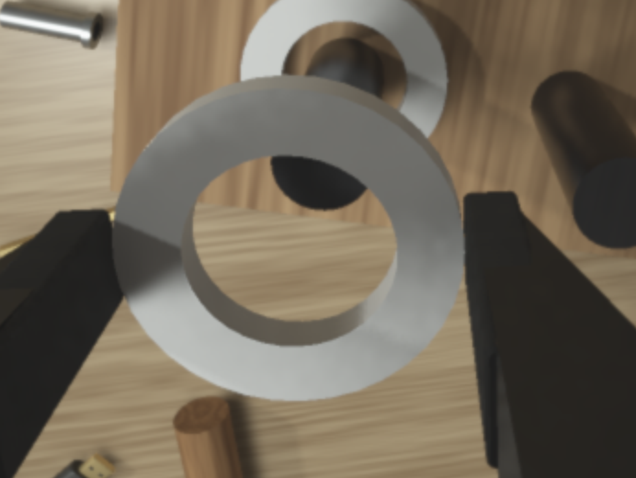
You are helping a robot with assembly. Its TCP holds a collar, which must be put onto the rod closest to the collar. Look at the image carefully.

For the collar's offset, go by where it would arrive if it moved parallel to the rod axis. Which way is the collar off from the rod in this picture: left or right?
left
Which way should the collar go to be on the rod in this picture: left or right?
right
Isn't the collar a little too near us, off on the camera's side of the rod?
Yes
